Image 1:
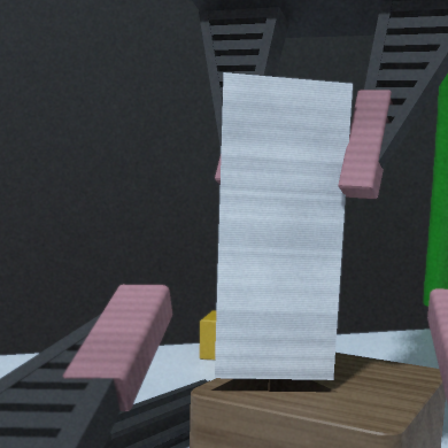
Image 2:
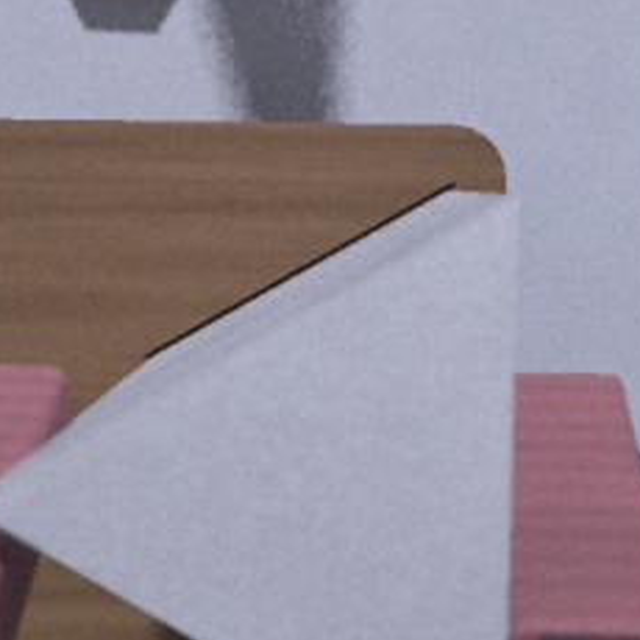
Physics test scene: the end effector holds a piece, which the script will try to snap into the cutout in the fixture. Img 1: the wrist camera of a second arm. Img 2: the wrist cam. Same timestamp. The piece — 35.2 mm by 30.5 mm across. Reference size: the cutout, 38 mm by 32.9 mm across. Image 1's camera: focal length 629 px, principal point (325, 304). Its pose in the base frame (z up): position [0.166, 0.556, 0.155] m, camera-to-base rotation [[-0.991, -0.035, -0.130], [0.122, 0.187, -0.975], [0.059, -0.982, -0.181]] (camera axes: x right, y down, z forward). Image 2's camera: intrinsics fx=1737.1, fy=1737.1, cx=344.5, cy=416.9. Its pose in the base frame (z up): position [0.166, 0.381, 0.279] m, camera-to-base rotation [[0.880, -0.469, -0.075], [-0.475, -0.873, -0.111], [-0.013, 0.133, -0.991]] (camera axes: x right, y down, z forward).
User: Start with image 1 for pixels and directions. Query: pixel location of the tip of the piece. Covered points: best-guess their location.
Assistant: (272, 369)
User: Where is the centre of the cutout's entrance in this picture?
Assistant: (273, 380)
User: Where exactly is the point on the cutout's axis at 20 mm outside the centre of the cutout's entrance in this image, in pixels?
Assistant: (275, 317)
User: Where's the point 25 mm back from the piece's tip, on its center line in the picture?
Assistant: (276, 290)
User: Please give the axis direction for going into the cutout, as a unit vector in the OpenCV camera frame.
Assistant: [-0.06, 0.98, 0.18]
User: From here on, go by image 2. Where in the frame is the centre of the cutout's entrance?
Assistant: (348, 359)
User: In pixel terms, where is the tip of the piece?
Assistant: (347, 359)
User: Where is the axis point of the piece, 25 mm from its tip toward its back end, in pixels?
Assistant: (344, 386)
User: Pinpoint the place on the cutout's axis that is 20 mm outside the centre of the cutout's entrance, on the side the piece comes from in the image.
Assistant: (345, 380)
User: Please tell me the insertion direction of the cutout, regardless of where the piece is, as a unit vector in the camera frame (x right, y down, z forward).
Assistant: [0.01, -0.13, 0.99]
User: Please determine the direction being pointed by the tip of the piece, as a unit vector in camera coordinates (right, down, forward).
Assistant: [0.01, -0.13, 0.99]
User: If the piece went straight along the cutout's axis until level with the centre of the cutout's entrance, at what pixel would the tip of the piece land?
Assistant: (348, 355)
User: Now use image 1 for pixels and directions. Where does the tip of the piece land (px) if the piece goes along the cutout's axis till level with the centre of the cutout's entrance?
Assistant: (272, 380)
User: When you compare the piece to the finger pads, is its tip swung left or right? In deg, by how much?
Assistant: 0°
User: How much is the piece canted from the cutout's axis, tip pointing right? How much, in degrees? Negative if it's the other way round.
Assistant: 0
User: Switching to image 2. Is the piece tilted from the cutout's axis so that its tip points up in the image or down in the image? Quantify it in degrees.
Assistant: 0°
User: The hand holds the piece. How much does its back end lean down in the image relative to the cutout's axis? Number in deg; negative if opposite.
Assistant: 0
